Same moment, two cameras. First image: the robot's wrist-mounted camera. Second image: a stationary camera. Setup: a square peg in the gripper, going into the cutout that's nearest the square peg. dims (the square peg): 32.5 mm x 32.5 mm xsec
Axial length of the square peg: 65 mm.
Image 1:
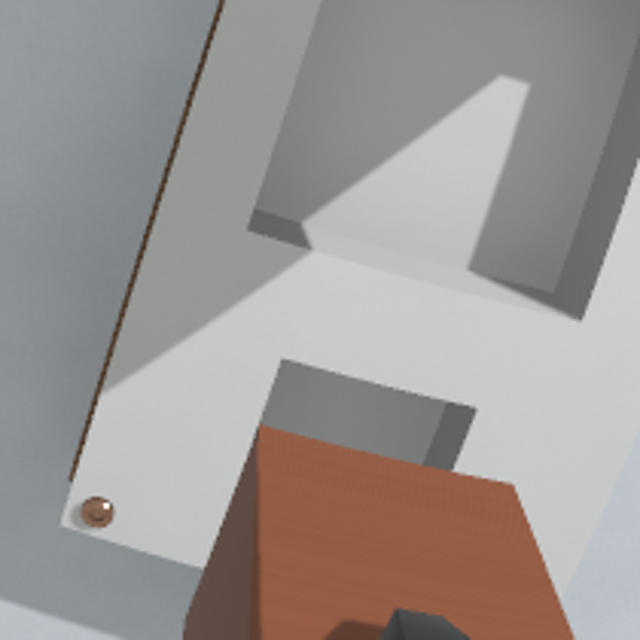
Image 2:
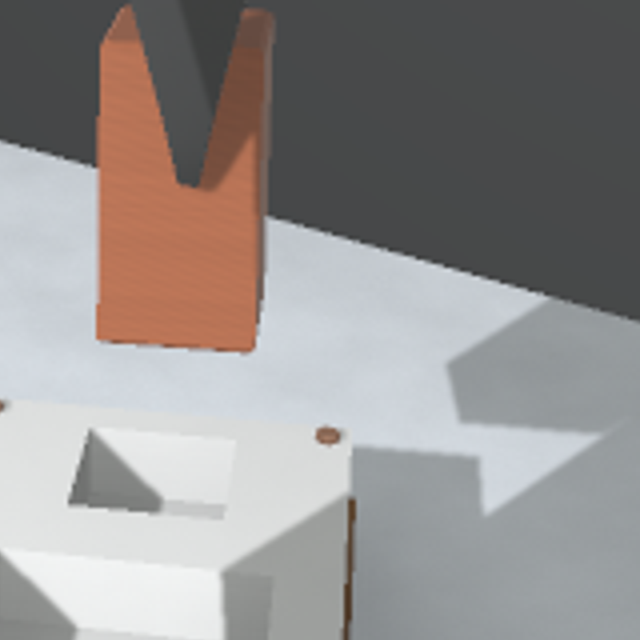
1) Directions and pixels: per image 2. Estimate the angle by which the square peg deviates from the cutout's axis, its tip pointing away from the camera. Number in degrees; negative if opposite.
-4.3
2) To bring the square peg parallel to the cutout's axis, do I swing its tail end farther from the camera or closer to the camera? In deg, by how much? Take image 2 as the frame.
closer, 4.3°
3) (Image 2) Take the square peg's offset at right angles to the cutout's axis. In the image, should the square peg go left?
Yes
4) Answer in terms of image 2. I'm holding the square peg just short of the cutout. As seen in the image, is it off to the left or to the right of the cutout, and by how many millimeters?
To the right, 6 mm
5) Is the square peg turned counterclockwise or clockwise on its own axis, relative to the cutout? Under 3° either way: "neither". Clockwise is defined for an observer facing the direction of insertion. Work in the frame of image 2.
neither
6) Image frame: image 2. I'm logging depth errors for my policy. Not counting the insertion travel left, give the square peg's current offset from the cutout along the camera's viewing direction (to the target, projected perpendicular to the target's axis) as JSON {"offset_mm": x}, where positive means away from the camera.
{"offset_mm": -9}
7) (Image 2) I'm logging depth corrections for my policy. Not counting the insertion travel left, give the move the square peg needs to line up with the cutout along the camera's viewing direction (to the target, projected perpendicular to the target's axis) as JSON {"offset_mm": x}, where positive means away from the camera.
{"offset_mm": 9}
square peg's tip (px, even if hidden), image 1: x=345, y=553
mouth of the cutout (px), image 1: x=348, y=471
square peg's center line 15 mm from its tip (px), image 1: x=351, y=625
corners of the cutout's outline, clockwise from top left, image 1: x=281, y=357, x=477, y=408, x=409, y=571, x=221, y=526
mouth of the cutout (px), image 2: x=153, y=471
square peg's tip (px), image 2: x=182, y=320
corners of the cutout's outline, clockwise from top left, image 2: x=89, y=426, x=235, y=439, x=223, y=520, x=67, y=505
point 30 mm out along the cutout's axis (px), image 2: x=155, y=352
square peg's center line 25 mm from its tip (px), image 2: x=185, y=209
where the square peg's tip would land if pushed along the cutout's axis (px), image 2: x=179, y=493
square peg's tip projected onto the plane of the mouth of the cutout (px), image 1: x=326, y=421
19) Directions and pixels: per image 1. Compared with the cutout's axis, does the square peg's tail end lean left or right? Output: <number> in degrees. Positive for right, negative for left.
-1.7
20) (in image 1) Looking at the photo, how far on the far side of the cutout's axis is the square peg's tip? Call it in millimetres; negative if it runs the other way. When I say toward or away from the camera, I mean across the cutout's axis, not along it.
-10
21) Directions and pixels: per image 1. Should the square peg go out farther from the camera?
Yes
